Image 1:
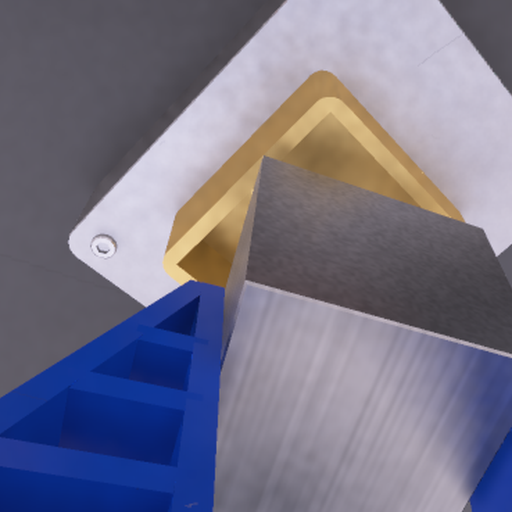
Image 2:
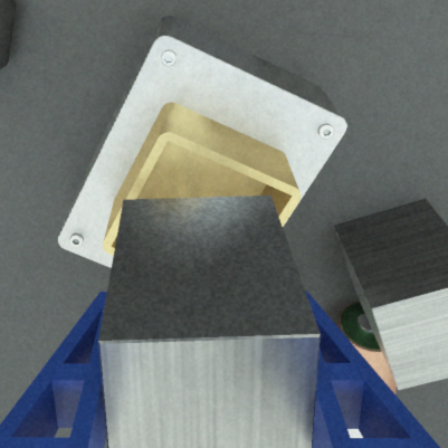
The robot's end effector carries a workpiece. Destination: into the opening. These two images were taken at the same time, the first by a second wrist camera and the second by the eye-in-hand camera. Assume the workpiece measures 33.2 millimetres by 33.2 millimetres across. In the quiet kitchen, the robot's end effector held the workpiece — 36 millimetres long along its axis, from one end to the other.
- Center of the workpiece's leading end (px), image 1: [341, 291]
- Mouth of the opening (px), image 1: [330, 263]
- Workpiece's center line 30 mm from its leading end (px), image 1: [351, 411]
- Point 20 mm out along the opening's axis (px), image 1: [339, 323]
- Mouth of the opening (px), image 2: [199, 221]
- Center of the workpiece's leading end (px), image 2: [198, 258]
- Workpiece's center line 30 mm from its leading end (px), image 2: [207, 383]
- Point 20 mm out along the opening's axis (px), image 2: [201, 282]
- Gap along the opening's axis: 11.7 mm
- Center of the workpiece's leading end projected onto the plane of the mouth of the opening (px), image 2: [197, 225]
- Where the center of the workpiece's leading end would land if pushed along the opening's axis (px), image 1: [335, 258]
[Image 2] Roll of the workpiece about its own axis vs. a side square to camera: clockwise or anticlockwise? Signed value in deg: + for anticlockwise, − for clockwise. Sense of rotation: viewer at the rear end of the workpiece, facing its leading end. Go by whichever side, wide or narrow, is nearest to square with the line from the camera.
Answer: -3
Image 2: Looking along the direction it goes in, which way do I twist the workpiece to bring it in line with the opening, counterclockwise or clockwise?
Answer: Twist it 27° clockwise.
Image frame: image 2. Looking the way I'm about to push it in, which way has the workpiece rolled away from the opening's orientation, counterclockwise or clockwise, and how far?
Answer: Counterclockwise, 27°.
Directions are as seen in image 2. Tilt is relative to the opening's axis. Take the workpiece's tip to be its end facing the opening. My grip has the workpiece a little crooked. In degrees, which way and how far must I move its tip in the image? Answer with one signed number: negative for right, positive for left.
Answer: -2°
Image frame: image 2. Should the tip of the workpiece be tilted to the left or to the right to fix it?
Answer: The tip should be tilted to the right.
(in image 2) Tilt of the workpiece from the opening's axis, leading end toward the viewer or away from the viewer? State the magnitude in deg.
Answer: Away, 2°
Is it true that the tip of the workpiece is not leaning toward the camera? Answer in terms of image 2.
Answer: Yes
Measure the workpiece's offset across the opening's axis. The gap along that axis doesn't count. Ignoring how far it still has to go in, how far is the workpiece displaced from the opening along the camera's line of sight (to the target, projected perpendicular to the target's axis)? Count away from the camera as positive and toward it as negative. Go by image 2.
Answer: +1.1 mm
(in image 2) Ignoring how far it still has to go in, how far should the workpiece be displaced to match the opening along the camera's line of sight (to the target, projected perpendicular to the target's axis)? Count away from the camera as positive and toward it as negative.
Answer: -1.1 mm
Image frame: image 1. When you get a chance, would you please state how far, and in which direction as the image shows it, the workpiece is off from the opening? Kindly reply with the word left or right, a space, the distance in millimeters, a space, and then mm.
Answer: right 1.1 mm
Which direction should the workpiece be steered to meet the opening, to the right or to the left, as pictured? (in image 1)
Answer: It should be steered to the left.
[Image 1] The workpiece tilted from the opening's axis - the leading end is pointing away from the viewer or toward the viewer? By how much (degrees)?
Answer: Toward, 1°
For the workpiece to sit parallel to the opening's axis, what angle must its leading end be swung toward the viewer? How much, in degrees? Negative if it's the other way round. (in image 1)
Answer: -1
